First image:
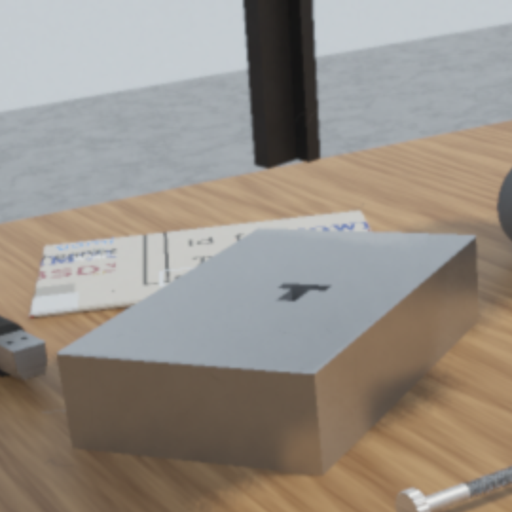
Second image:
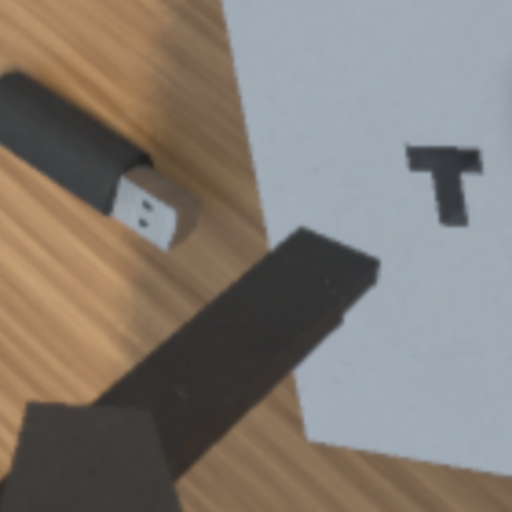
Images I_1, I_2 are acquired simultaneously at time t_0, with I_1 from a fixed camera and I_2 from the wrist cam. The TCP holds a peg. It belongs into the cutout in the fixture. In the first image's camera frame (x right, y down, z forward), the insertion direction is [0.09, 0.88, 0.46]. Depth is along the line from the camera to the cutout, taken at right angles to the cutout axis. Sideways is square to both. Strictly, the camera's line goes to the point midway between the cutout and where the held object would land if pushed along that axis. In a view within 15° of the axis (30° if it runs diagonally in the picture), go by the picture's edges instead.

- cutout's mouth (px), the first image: [296, 292]
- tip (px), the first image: [281, 161]
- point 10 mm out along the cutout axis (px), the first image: [292, 244]
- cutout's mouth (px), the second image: [448, 186]
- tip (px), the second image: [335, 279]
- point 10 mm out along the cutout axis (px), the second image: [407, 215]
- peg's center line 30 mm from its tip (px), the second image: [197, 404]
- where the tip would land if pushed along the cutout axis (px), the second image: [449, 196]
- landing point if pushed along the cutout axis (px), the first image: [294, 294]

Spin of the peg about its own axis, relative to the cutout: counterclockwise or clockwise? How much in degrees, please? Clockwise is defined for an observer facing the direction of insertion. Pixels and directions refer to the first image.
clockwise, 22°

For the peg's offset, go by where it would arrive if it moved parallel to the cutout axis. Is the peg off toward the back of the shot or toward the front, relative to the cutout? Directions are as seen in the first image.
Toward the front

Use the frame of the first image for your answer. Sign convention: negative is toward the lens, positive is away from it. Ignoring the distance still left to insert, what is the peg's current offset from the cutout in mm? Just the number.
-1.2

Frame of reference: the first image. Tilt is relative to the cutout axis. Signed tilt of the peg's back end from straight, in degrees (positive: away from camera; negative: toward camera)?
-4°

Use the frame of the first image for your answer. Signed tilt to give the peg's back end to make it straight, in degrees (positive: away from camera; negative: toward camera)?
+4°
